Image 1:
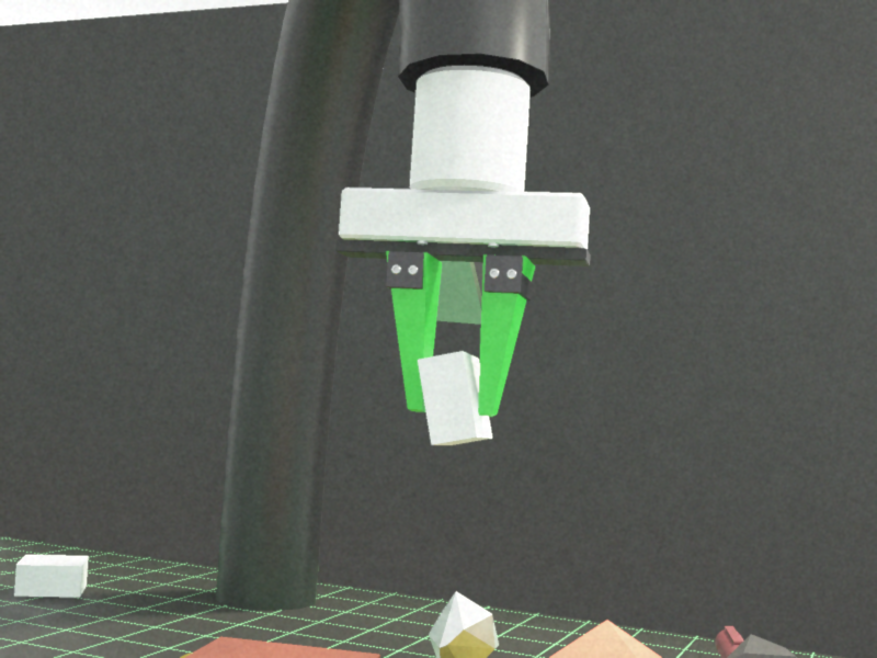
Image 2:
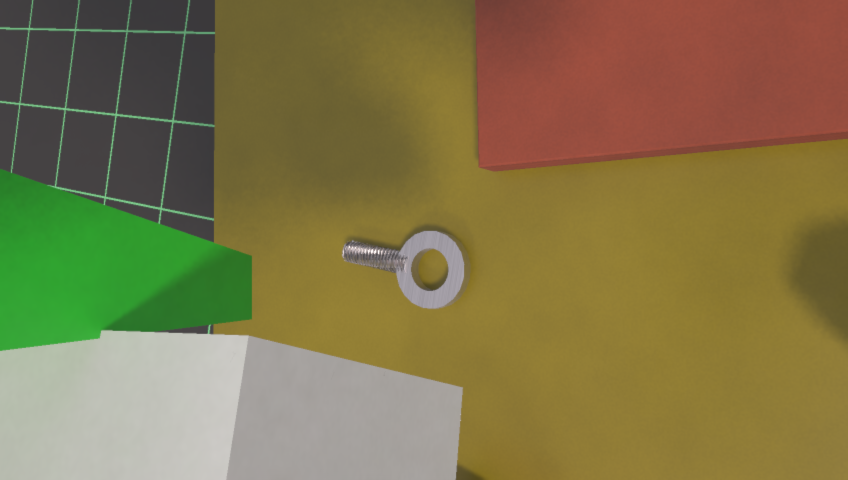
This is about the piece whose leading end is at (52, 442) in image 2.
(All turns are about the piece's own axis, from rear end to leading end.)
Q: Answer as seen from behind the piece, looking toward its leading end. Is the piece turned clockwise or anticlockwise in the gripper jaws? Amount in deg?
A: clockwise, 14°
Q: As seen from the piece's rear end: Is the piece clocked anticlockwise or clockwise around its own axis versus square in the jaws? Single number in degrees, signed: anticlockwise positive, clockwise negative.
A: -14
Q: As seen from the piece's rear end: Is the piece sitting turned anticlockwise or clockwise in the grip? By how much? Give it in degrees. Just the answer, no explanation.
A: clockwise, 14°
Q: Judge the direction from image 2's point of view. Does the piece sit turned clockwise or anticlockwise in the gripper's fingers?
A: clockwise
